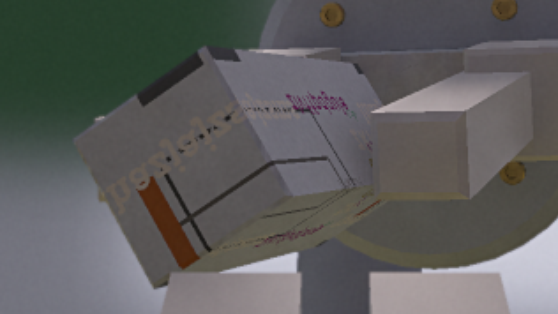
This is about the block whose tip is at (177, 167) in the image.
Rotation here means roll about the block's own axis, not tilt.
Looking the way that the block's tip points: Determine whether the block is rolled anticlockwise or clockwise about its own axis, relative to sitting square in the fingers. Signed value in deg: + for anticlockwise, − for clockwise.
-31

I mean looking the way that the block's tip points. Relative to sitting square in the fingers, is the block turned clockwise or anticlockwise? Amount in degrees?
clockwise, 31 deg

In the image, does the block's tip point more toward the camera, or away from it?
toward
